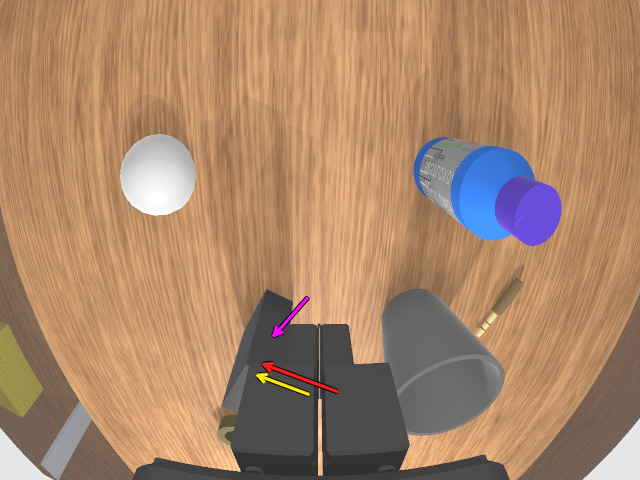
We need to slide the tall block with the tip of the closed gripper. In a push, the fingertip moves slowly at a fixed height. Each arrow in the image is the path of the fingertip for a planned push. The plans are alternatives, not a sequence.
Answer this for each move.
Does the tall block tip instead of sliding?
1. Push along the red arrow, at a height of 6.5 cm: Yes
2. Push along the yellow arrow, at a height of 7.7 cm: Yes
